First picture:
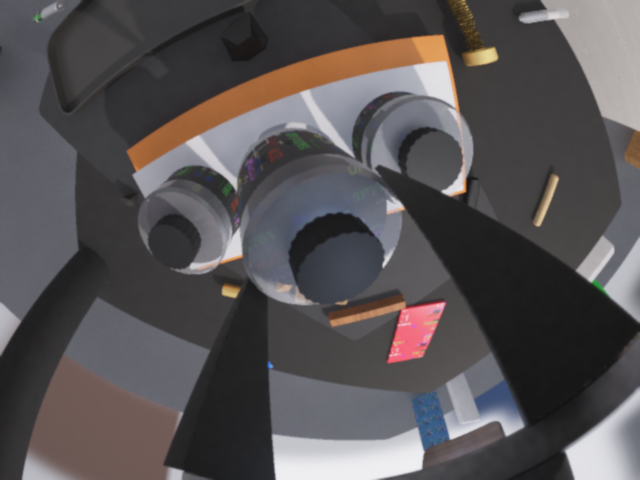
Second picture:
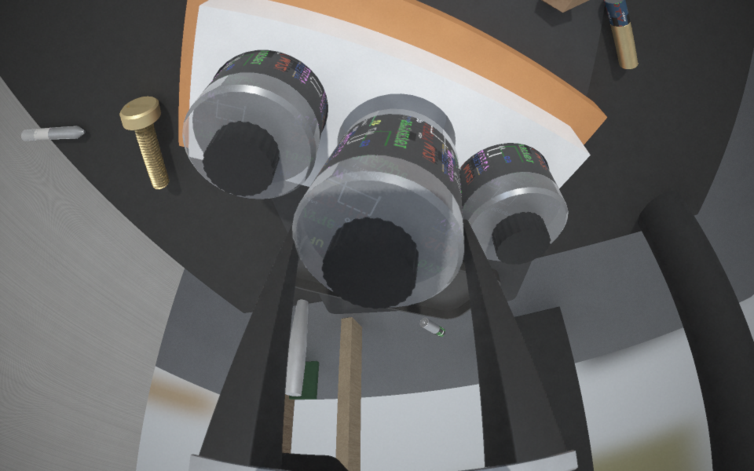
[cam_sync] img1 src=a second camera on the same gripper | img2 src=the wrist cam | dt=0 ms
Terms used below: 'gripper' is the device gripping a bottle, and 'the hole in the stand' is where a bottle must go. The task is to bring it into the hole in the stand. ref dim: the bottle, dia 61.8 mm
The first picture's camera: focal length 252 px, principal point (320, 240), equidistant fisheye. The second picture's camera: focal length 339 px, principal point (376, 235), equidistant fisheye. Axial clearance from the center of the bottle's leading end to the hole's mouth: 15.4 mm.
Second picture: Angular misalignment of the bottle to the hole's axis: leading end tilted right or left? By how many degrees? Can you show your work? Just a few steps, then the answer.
Leading end at (397, 165)
50 mm back along its center line: (382, 223)
If it were straight, that would be at (403, 243)
The difference has a component of 18.9 px left
At about 2.51 px/mm, that's 18.9 / 2.51 = 7.5 mm
Its rear end leans asin(7.5 / 50) = 9° that way, so its leading end points right
Final answer: 9° right
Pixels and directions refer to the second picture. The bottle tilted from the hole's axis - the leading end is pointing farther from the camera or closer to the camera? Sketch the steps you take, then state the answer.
Leading end at (397, 165)
50 mm back along its center line: (382, 223)
If it were straight, that would be at (403, 243)
The difference has a component of 17.7 px closer to the camera
At about 1.6 px/mm, that's 17.7 / 1.6 = 11.1 mm
Its rear end leans asin(11.1 / 50) = 13° that way, so its leading end points farther from the camera
Final answer: Farther
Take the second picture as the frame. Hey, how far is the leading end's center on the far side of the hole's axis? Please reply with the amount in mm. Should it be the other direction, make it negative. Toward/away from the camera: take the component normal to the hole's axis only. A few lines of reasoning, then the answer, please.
The second picture: leading end at (397, 165), hole at (396, 146)
The first picture: leading end at (290, 179), hole at (292, 172)
Let g be the gap along the axis, d the offset away from the second picture's camera, and s the offset to the right in the second picture
s ≈ -0.3 mm
In the second picture it looks 9.8 mm out along the axis: 0.58 g + 0.81 d = 9.8
In the first picture it looks 4.1 mm out along the axis: 0.32 g - 0.52 d + 0.8 s = 4.1
Solving: g = 15.4 mm, d = 1.1 mm
Final answer: 1.1
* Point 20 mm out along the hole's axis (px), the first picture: (291, 183)
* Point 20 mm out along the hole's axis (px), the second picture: (398, 169)
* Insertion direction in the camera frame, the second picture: [0.00, -0.77, 0.63]
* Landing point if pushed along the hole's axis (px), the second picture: (396, 147)
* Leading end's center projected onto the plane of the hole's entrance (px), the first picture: (292, 171)
